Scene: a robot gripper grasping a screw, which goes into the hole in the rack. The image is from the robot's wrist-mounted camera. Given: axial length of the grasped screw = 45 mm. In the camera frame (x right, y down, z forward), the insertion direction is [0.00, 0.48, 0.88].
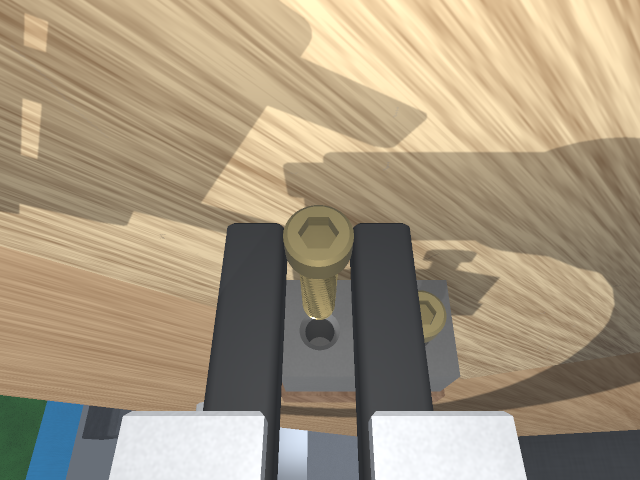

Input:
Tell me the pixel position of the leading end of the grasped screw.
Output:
[318, 304]
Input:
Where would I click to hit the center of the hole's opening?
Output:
[319, 330]
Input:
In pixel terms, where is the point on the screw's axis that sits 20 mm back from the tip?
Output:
[318, 278]
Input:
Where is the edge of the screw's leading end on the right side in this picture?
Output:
[334, 304]
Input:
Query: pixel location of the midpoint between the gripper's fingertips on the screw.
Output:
[318, 238]
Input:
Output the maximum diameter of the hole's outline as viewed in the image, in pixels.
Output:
29
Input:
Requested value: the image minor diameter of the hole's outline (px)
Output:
29
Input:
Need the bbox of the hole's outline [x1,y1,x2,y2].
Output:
[305, 316, 334, 344]
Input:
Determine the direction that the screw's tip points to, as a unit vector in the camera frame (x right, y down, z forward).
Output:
[0.00, 0.48, 0.88]
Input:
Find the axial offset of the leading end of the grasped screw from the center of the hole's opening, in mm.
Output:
22.8
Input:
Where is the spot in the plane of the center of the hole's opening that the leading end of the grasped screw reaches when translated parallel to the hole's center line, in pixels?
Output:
[319, 327]
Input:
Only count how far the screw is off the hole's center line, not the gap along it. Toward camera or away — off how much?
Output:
0.9 mm away from the camera.
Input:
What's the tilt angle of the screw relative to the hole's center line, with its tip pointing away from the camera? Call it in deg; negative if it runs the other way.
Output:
0
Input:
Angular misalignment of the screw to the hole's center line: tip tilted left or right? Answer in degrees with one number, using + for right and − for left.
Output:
0
